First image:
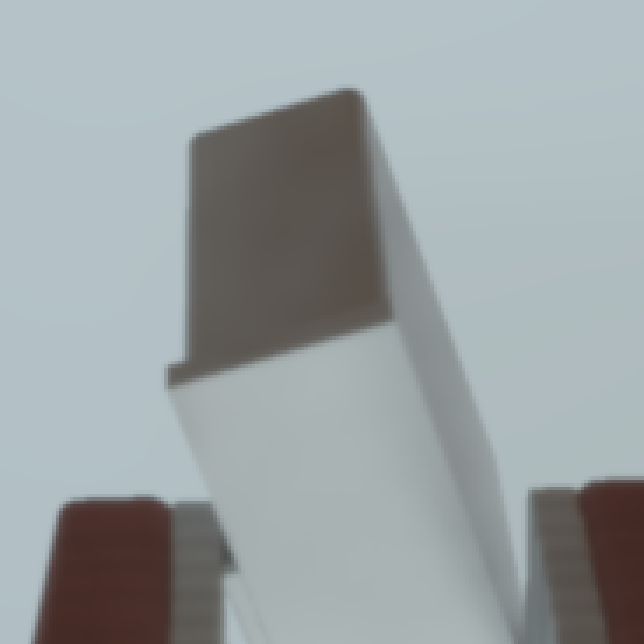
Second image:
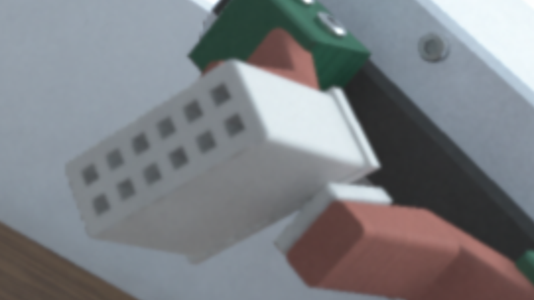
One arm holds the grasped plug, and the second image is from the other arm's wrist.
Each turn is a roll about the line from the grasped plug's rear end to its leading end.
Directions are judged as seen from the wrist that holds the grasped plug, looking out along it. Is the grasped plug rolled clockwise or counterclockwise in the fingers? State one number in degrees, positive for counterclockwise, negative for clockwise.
17
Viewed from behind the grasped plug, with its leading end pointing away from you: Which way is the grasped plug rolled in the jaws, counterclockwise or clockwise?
Counterclockwise
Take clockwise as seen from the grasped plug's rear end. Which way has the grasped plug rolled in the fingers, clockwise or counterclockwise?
Counterclockwise
